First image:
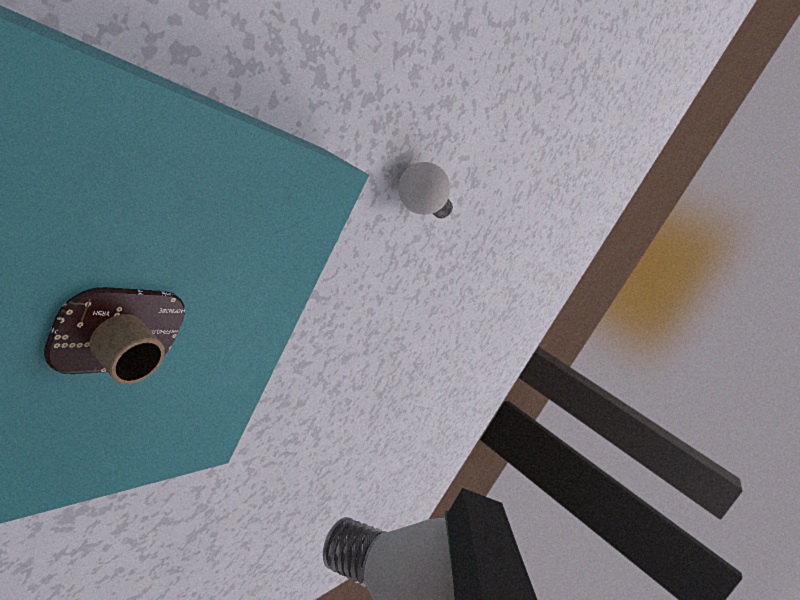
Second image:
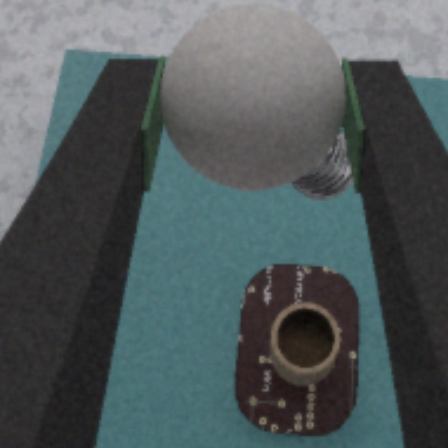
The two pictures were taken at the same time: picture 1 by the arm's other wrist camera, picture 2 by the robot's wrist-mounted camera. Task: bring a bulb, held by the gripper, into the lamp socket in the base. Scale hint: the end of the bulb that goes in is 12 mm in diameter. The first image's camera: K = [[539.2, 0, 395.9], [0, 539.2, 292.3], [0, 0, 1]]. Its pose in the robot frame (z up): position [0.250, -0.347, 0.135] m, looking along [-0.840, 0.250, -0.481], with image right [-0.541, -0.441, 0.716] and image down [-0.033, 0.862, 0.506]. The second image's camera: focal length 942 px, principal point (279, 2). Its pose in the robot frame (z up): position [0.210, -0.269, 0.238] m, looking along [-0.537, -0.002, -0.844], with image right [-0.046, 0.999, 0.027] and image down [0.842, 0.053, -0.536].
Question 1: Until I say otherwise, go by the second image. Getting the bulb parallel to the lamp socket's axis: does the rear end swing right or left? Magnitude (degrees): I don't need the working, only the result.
26 degrees right

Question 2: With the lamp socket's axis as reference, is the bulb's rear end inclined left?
yes

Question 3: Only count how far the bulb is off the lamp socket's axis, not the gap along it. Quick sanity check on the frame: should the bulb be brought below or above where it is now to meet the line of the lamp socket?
Below

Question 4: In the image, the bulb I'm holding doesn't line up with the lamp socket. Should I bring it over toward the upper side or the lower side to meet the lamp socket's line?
lower
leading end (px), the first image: (338, 542)
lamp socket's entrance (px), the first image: (138, 361)
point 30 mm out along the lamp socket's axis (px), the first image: (195, 428)
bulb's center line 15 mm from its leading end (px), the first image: (392, 565)
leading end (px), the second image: (325, 166)
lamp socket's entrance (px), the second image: (305, 337)
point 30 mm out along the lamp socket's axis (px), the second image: (313, 301)
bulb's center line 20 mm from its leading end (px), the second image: (274, 117)
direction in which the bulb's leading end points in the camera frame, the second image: [0.41, 0.50, 0.76]
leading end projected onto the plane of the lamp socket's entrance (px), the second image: (303, 295)
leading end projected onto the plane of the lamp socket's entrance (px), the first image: (169, 357)

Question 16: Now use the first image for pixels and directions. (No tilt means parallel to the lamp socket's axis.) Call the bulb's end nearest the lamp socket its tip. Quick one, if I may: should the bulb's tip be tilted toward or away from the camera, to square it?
Toward
